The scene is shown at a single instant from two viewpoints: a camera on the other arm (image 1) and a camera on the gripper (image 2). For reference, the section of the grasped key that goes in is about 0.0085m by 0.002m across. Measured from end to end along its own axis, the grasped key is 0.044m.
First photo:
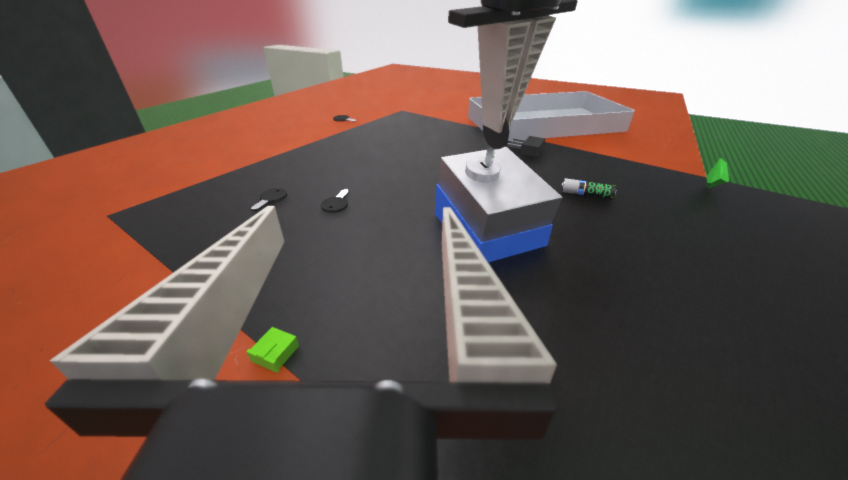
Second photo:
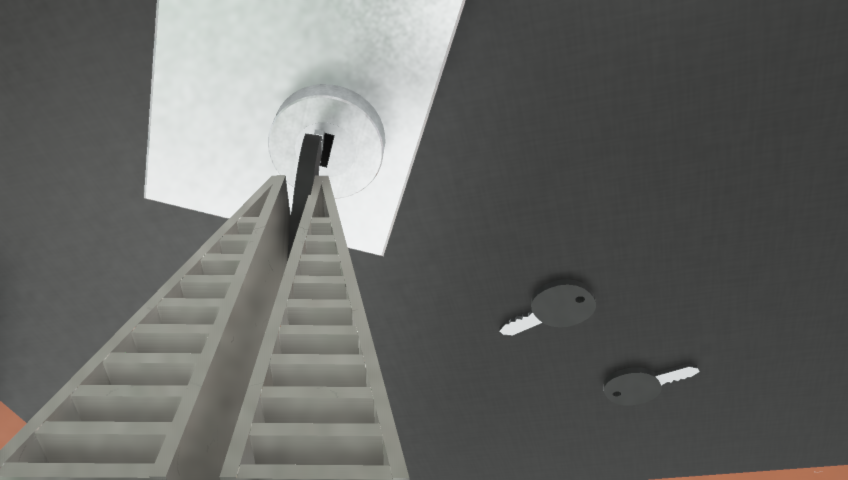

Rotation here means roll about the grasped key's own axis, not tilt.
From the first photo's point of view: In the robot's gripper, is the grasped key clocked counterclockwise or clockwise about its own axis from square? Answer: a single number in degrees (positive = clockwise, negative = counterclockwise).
10
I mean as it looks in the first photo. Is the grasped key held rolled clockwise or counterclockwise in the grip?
Clockwise
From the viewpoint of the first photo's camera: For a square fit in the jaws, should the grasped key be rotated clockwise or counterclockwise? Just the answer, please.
Counterclockwise
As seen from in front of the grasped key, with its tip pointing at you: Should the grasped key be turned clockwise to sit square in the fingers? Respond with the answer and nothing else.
Yes
